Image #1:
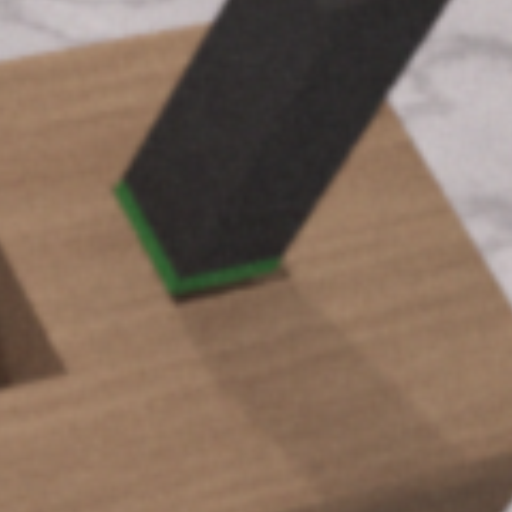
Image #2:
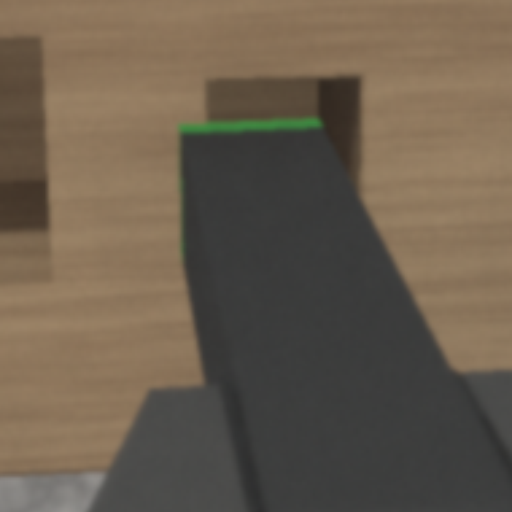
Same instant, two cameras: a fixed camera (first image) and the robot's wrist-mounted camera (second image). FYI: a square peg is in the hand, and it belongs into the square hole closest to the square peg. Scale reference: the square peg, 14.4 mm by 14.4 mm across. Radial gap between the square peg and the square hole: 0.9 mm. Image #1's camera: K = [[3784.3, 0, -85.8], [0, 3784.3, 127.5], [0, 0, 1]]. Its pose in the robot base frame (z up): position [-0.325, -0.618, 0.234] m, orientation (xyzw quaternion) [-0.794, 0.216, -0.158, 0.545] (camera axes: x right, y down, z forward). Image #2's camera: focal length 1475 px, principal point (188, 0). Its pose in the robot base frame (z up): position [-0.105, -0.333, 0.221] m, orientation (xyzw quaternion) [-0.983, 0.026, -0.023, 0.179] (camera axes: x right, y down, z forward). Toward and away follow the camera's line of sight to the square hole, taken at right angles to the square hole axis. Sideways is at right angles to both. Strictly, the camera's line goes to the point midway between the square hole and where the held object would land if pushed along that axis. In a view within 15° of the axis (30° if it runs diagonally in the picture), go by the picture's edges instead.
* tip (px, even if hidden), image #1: (191, 235)
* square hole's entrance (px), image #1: (203, 232)
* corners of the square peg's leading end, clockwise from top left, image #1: (118, 200), (212, 181), (264, 271), (169, 291)
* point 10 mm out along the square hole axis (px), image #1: (234, 181)
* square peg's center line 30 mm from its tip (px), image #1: (292, 71)
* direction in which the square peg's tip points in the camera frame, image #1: [-0.31, 0.61, 0.73]
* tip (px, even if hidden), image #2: (248, 185)
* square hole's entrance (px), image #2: (286, 153)
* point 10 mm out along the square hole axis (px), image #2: (298, 186)
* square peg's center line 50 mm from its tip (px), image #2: (328, 426)
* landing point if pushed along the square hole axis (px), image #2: (245, 173)
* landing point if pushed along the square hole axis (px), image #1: (179, 254)
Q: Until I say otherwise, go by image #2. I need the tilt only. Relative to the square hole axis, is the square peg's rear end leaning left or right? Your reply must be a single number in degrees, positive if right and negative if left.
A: +1
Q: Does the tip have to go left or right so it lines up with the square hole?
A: right
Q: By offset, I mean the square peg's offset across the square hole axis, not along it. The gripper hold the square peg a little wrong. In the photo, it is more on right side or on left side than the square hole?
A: Left side
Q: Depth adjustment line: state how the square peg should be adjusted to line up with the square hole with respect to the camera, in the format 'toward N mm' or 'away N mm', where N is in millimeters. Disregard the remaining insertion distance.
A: toward 0.8 mm
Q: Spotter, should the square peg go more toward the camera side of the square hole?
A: Yes
